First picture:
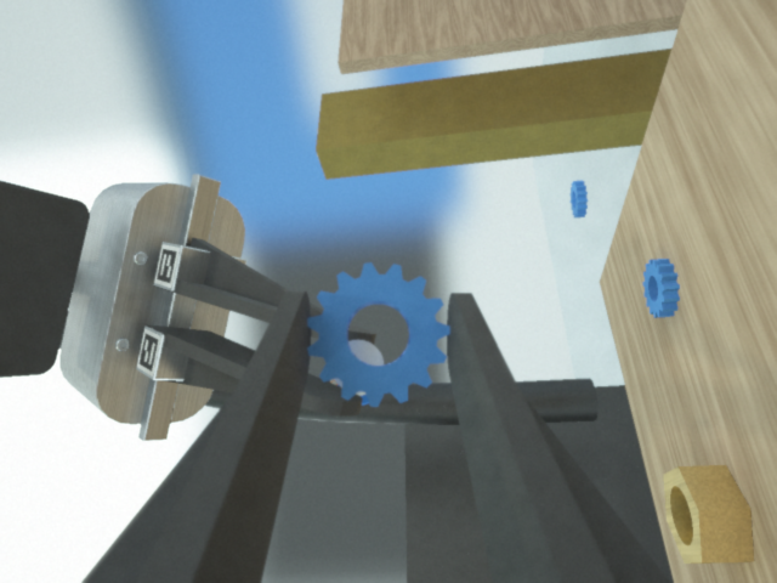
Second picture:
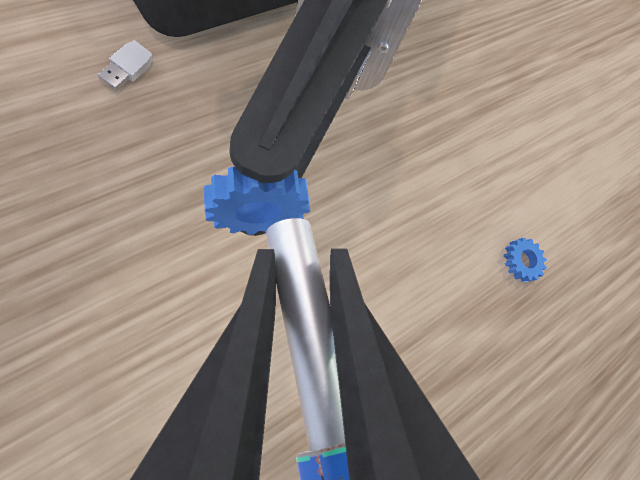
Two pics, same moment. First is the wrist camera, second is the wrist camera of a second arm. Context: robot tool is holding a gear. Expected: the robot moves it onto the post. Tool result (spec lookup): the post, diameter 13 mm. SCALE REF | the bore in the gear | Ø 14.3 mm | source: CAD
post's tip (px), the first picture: (357, 366)
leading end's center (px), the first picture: (378, 334)
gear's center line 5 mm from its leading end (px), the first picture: (378, 333)
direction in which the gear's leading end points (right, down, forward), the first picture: [-0.02, 0.11, 0.99]
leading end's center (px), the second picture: (258, 213)
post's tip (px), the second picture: (288, 229)
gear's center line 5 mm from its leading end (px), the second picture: (257, 198)
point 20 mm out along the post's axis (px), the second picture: (275, 171)
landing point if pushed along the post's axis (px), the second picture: (263, 238)
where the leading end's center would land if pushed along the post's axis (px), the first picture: (377, 338)
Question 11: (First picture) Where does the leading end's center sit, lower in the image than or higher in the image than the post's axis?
higher
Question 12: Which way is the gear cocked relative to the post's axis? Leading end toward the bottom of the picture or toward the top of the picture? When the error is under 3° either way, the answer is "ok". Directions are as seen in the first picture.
up
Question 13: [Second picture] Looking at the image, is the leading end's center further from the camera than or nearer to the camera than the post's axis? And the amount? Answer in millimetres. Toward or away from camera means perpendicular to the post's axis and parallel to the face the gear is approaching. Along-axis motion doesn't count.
further, 3.1 mm
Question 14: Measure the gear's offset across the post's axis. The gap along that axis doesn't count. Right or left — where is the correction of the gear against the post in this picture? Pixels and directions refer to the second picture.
Right
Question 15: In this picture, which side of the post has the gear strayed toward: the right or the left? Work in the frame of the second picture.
It has strayed toward the left.
